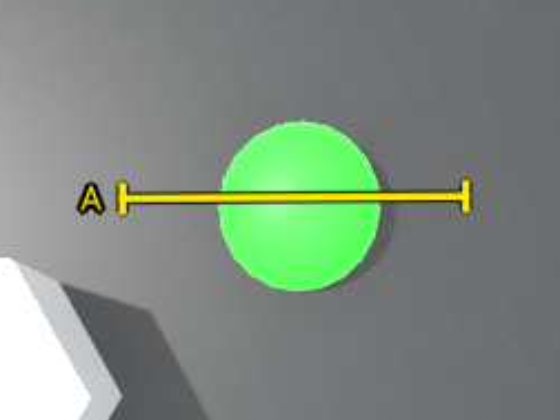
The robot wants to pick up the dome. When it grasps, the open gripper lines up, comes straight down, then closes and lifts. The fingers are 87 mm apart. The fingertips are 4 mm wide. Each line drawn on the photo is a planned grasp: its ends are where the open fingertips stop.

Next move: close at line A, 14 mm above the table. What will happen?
It slips out of the fingers as they lift.
